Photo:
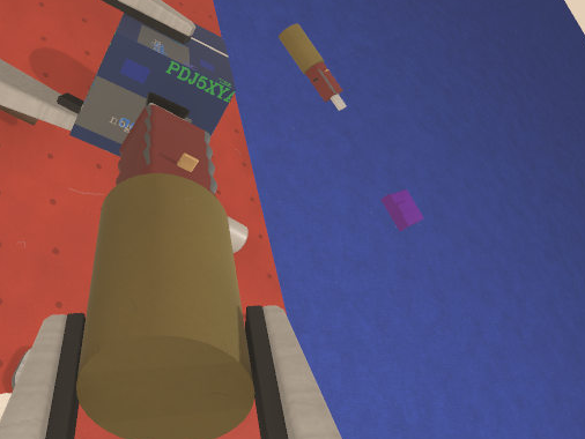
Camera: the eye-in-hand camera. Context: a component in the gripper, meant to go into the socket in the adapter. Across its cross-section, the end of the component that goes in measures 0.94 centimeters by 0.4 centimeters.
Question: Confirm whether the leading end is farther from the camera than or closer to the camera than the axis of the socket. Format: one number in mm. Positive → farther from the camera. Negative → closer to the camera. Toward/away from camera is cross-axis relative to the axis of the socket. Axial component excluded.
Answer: 0

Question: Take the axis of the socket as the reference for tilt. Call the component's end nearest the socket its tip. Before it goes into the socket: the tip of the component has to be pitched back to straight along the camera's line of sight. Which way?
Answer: Away from the lens

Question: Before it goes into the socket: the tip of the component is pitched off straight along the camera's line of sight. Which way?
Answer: Toward the lens

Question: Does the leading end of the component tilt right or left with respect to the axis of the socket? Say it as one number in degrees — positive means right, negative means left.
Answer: -2

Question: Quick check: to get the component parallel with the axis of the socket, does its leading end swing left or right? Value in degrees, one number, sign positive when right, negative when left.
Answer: +2

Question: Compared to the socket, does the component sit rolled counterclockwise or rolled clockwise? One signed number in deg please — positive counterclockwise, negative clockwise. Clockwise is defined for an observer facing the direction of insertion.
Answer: -4

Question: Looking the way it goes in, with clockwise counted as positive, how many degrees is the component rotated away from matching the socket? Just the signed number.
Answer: +4
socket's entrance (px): x=165, y=110
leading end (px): x=164, y=118
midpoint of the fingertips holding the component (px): x=167, y=321
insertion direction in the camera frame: [-0.12, -0.43, 0.90]
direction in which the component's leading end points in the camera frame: [-0.14, -0.52, 0.84]
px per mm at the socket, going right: 4.5
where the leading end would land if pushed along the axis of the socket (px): x=165, y=109
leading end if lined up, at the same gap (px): x=164, y=118
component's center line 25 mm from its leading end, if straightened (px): x=161, y=165
